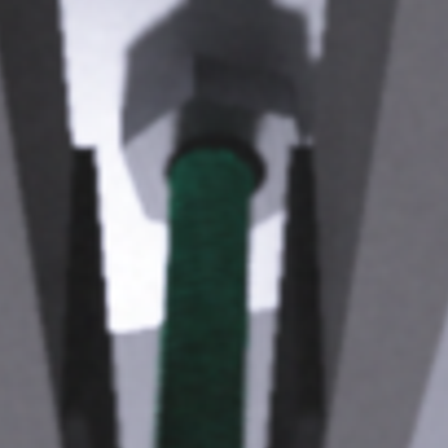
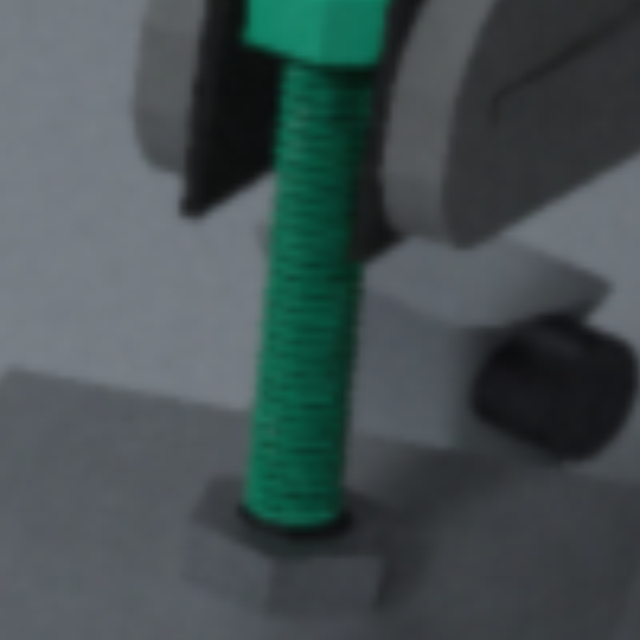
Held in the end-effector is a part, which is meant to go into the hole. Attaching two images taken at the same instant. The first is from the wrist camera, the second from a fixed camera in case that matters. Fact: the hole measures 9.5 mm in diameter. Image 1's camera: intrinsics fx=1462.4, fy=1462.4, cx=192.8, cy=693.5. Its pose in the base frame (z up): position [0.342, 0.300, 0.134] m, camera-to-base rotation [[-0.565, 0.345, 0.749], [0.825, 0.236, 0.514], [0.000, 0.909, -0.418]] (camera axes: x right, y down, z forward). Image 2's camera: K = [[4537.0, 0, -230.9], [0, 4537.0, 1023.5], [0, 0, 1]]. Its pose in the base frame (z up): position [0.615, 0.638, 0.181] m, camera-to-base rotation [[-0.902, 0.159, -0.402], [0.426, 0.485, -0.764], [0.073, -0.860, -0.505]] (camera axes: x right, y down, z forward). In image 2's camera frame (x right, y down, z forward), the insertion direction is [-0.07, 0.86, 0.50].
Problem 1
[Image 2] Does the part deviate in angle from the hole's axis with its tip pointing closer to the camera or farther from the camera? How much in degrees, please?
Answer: 0°

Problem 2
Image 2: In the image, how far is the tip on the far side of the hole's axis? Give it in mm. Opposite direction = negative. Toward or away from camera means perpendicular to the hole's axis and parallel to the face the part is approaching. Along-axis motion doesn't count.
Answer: 0.1

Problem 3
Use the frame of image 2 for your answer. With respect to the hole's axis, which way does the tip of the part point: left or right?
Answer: Right

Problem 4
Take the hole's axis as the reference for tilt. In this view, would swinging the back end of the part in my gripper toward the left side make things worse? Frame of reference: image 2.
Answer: Yes

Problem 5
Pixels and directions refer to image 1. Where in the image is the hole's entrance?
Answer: (215, 173)

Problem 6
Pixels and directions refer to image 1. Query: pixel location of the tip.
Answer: (211, 180)

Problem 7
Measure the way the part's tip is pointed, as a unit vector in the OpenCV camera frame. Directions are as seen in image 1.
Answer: [0.04, -0.91, 0.41]

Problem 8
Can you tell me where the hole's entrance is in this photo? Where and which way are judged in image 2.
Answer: (296, 516)

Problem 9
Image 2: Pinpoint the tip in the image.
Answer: (293, 505)

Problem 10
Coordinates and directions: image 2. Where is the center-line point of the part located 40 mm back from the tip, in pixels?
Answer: (339, 16)

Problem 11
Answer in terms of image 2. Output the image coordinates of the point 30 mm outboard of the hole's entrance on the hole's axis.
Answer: (347, 157)

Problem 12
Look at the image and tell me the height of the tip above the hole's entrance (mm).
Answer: 0.8 mm

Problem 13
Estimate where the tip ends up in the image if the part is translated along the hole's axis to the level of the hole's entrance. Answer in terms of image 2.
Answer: (291, 514)

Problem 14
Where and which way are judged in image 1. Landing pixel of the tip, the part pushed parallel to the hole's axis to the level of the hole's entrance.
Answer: (211, 173)
